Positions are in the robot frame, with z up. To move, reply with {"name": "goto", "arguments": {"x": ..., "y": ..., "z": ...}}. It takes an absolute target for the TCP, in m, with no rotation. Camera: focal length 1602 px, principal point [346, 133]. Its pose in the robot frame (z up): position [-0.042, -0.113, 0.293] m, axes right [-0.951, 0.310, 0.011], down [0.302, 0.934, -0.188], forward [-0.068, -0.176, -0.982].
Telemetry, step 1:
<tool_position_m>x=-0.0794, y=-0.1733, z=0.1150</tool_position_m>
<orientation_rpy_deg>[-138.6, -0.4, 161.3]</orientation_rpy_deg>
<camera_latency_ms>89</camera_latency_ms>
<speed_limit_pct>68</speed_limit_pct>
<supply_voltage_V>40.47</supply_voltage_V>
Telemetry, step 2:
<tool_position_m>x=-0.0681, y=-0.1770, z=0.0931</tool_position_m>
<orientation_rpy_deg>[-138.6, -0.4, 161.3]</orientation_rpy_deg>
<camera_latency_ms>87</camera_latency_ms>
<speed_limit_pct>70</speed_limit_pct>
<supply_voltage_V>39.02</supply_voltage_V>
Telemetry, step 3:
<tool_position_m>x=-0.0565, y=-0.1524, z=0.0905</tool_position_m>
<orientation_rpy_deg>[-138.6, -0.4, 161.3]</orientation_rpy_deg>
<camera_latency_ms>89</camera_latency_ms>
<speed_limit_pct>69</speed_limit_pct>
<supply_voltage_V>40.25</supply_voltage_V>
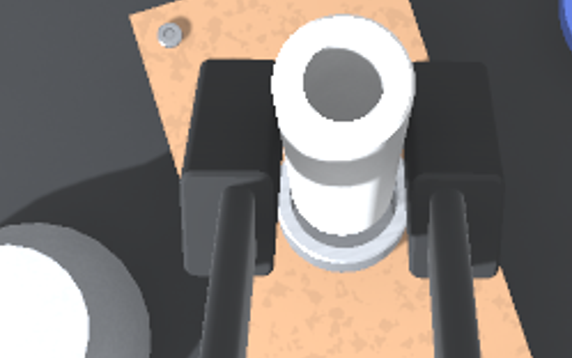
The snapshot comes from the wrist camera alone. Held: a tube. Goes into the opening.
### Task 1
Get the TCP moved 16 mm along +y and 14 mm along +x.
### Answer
{"name": "goto", "arguments": {"x": -0.0425, "y": -0.1364, "z": 0.0905}}
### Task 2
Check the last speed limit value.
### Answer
69%
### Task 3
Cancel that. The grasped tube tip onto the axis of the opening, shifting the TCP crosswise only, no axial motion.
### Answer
{"name": "goto", "arguments": {"x": -0.0564, "y": -0.1513, "z": 0.0905}}
